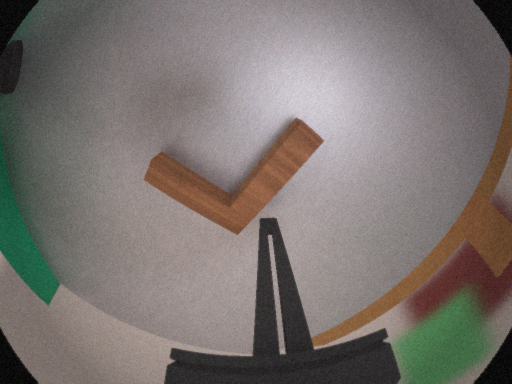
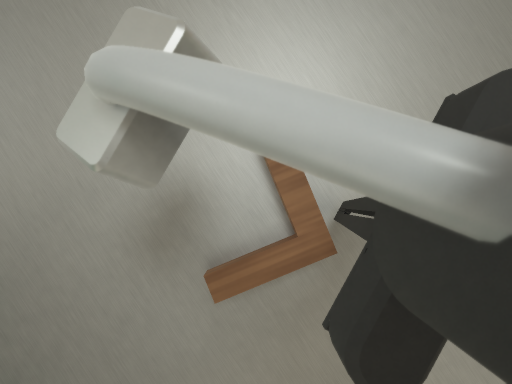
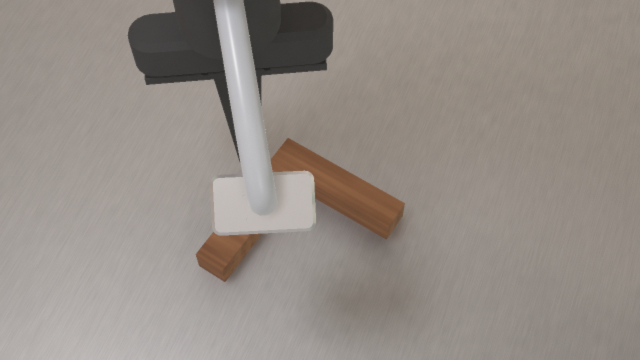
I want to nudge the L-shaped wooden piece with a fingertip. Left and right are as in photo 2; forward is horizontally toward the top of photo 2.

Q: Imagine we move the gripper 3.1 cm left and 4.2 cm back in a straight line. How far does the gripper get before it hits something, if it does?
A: About 0.9 cm
